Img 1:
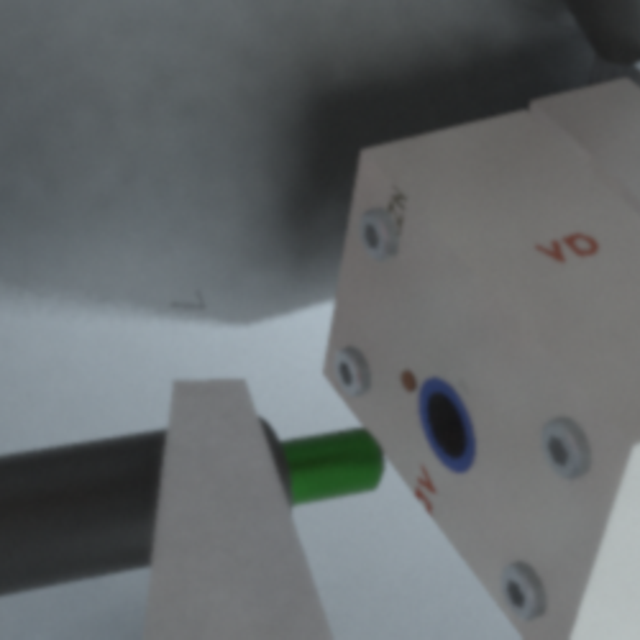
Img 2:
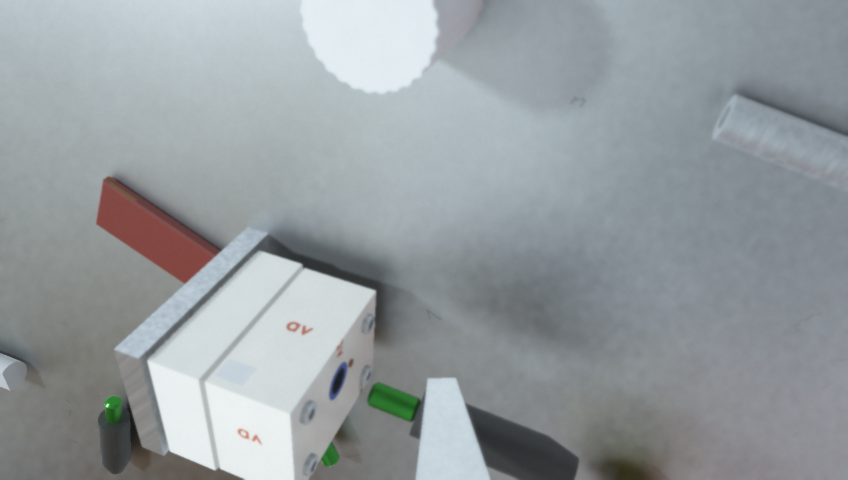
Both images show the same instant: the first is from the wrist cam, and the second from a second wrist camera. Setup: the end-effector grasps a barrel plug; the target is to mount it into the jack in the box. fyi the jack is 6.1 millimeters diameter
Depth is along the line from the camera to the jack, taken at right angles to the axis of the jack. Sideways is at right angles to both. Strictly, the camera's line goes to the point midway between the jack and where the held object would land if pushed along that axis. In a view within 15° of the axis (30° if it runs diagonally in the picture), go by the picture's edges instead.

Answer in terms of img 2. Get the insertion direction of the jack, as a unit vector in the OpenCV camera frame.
[-0.93, -0.27, 0.24]
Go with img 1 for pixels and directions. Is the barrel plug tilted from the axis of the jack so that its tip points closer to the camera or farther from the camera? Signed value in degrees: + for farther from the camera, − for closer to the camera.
4
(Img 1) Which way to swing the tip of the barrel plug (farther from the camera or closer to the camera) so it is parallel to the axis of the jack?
Closer
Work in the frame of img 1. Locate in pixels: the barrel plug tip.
(373,457)
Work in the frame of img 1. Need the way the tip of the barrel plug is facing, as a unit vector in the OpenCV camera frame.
[0.90, -0.04, 0.43]
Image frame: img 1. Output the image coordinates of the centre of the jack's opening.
(446,425)
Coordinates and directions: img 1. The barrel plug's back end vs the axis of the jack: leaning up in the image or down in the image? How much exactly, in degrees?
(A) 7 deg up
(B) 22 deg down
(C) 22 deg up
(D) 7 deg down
A
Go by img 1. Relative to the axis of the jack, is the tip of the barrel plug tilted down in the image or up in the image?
Down
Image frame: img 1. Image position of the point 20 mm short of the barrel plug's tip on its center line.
(164,495)
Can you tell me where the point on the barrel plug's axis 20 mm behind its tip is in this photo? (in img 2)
(458,427)
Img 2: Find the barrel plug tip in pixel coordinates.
(370,392)
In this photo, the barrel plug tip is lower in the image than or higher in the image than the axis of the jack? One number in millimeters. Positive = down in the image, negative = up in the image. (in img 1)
1
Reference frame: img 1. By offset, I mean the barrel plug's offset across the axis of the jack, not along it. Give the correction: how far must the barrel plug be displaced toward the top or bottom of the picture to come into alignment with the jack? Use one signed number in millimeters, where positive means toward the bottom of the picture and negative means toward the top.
-1 mm
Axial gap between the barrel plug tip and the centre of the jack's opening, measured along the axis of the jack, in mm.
8 mm
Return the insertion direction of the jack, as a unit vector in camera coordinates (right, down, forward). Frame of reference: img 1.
[0.90, -0.18, 0.41]
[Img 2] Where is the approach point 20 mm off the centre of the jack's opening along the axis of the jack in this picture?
(423,411)
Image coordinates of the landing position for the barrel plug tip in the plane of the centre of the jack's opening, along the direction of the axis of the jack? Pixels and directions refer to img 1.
(448,432)
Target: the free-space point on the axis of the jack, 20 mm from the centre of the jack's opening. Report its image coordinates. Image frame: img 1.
(249,490)
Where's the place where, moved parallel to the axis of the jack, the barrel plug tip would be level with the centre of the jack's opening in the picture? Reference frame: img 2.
(337,380)
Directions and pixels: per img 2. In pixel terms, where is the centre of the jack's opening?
(338,380)
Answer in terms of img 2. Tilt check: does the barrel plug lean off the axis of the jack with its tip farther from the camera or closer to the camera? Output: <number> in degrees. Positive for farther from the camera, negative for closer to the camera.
-8
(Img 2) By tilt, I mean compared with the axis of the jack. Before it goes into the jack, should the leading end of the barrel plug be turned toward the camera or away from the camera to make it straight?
away
